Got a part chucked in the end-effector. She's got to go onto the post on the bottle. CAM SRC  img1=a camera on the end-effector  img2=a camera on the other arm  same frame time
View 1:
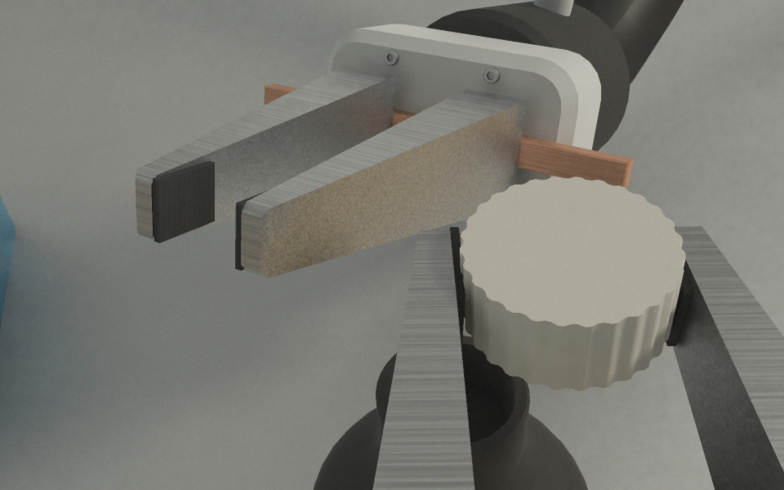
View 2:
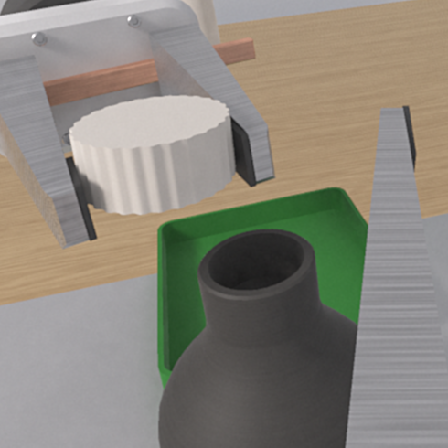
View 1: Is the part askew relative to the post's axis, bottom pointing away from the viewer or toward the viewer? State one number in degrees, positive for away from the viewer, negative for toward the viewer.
0.6
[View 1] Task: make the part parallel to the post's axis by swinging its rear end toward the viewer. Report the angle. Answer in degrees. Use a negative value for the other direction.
-0.6
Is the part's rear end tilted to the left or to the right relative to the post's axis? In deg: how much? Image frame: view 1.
left, 2.5°
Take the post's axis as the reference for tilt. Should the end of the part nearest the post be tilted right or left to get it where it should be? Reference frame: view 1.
left
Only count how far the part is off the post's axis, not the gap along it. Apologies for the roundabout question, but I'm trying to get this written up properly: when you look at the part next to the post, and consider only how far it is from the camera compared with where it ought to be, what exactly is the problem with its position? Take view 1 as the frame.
It's too close to the camera
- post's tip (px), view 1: (452, 390)
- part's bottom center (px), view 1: (564, 308)
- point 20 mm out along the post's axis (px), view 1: (453, 327)
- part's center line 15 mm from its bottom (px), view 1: (569, 248)
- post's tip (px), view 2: (256, 259)
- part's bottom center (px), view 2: (161, 178)
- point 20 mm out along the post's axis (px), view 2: (246, 196)
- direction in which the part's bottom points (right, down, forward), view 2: [0.04, 0.94, 0.34]
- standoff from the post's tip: 29.7 mm
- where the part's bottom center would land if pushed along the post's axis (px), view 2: (181, 276)
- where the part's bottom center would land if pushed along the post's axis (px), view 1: (549, 407)
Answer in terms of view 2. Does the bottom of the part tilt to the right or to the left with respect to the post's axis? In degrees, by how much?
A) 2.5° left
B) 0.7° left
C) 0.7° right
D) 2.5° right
A
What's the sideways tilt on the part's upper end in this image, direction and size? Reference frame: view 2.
Right, 2.5°
